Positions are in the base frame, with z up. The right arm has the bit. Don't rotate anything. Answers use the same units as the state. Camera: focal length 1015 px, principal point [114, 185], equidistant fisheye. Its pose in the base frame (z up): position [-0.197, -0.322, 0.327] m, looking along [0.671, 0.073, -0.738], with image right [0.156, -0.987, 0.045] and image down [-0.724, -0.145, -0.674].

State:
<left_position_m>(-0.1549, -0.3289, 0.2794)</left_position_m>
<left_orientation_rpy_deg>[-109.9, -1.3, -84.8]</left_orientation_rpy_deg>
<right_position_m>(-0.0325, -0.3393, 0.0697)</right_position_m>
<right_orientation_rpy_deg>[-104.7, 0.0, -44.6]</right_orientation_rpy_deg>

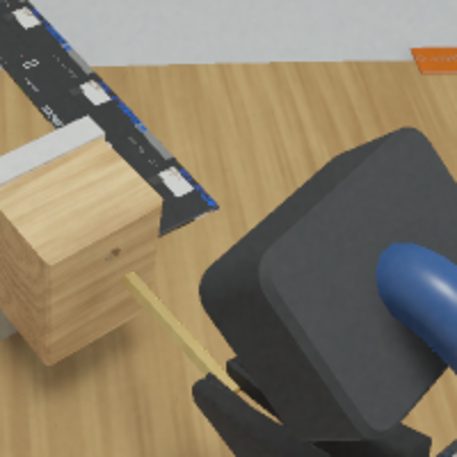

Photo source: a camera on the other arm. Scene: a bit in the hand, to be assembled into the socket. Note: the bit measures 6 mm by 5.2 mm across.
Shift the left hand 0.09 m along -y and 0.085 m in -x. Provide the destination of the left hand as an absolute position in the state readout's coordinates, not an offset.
(-0.2399, -0.4189, 0.2794)
